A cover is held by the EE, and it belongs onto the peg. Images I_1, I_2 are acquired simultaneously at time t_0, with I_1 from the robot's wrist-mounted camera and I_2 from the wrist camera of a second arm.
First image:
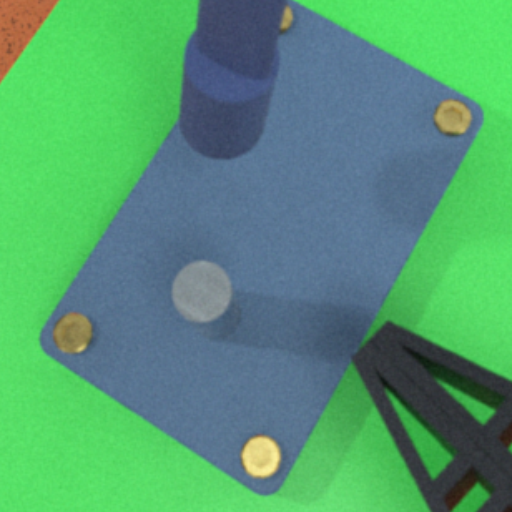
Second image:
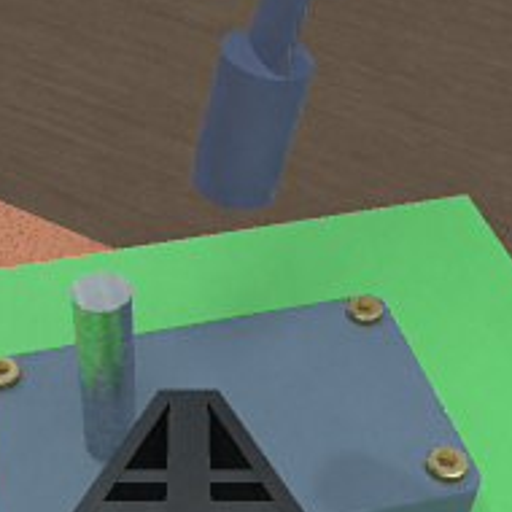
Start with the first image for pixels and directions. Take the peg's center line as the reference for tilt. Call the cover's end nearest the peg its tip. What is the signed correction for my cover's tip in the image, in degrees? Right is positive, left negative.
6.9°
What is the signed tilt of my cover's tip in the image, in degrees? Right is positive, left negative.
-6.9°
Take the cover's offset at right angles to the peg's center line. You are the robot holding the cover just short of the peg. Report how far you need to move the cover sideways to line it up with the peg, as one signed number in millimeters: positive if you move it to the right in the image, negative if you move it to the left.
-3.2 mm
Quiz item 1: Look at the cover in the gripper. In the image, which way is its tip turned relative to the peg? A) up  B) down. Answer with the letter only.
B
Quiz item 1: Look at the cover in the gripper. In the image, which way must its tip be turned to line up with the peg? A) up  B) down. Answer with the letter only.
A
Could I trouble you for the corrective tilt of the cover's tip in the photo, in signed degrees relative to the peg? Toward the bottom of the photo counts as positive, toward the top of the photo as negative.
-8.3°
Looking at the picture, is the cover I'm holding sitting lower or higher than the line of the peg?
higher
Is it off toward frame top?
Yes
